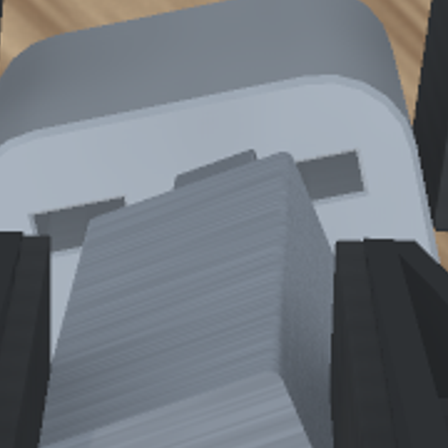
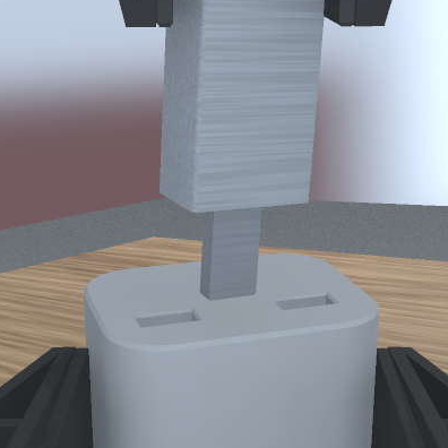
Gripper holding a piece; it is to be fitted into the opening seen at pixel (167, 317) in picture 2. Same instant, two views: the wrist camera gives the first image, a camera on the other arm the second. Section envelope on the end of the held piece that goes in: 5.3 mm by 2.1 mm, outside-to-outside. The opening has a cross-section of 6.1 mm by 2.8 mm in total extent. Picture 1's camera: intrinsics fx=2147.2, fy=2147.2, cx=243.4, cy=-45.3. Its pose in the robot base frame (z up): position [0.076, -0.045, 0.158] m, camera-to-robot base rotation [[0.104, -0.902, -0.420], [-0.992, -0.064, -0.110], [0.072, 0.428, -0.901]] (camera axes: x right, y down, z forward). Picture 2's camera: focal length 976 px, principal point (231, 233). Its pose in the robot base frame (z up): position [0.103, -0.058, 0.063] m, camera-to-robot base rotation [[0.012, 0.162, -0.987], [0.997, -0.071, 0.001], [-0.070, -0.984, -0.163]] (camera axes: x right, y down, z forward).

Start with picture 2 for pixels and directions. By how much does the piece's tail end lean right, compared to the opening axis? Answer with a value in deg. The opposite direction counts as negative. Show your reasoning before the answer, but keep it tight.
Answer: Tip at (227, 294)
20 mm back along its center line: (239, 97)
If it were straight, that would be at (228, 98)
The difference has a component of 11.3 px right
At about 10.51 px/mm, that's 11.3 / 10.51 = 1.1 mm
Its tail end leans asin(1.1 / 20) = 3° that way, so its tip points left
Final answer: 3
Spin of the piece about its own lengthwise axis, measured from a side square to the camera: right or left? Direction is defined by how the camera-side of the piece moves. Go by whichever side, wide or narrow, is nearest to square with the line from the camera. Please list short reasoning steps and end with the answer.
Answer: Across its tip, its midline runs from (204, 297) to (250, 291)
Square to the camera, that would run from (201, 292) to (254, 296)
So it's rolled about 29° right
Final answer: right
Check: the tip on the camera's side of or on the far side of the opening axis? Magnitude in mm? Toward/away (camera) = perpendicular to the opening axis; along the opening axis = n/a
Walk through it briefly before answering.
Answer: Picture 2: tip at (227, 294), opening at (167, 317)
Picture 1: tip at (220, 175), opening at (314, 181)
Let g be the gap along the axis, d the offset away from picture 2's camera, and s the offset to the right in picture 2
s ≈ 6.2 mm
In picture 2 it looks 2.2 mm out along the axis: 0.92 g + 0.39 d - 0.01 s = 2.2
In picture 1 it looks -1.1 mm out along the axis: 0.38 g + 0.91 d - 0.18 s = -1.1
Solving: g = 3.0 mm, d = -1.2 mm
Final answer: 1.2 mm to the camera's side
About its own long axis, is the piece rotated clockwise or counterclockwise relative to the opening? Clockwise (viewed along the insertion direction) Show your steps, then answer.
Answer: Across its tip, its midline runs from (204, 297) to (250, 291)
Matched to the opening, that would run from (202, 296) to (252, 293)
So it's rolled about 10° counterclockwise
Final answer: counterclockwise
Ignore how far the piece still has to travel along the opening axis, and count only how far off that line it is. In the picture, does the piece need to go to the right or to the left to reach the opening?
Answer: It needs to go to the left.
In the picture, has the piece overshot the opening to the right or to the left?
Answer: It has overshot to the right.
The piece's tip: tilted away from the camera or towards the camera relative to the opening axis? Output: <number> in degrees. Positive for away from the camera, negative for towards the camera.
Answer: -1
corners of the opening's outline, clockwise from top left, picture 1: (264, 170), (356, 152), (364, 192), (273, 210)
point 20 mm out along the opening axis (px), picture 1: (331, 317)
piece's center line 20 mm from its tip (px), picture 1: (202, 319)
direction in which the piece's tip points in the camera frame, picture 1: [0.04, -0.29, 0.96]
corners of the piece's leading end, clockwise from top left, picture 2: (199, 294), (245, 288), (255, 294), (209, 301)
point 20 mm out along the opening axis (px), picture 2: (164, 126)
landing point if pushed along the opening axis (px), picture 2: (227, 321)
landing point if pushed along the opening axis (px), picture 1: (220, 158)
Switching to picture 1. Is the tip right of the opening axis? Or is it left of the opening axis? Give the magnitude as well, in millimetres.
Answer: 6.0 mm left
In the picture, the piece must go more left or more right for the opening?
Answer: More right
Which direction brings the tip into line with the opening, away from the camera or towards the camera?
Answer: away
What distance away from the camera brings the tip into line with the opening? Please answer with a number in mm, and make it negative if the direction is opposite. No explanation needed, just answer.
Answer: 2.0
